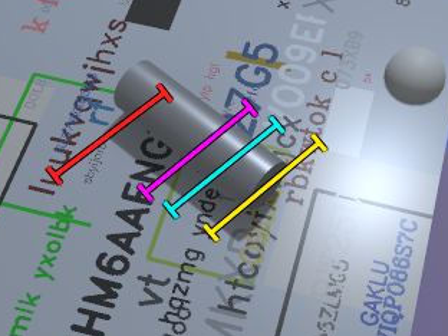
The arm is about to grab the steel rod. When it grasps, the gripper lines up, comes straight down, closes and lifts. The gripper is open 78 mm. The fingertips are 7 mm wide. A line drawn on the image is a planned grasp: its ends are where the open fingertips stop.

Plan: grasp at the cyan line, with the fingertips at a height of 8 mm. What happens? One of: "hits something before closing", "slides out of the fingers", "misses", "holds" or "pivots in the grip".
holds
